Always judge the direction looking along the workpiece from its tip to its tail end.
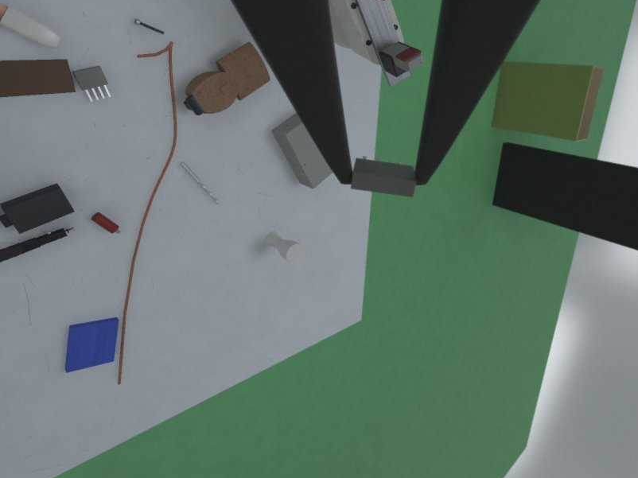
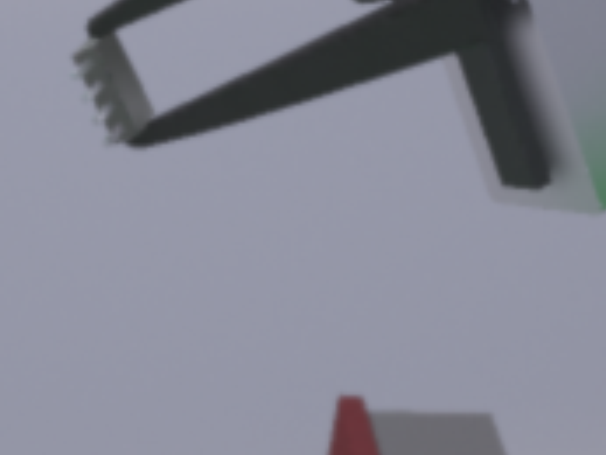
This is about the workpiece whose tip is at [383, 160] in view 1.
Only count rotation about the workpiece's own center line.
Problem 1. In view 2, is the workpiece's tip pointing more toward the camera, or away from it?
toward
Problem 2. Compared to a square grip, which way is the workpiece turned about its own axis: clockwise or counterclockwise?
counterclockwise
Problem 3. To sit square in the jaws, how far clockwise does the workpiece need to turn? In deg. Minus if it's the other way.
+8
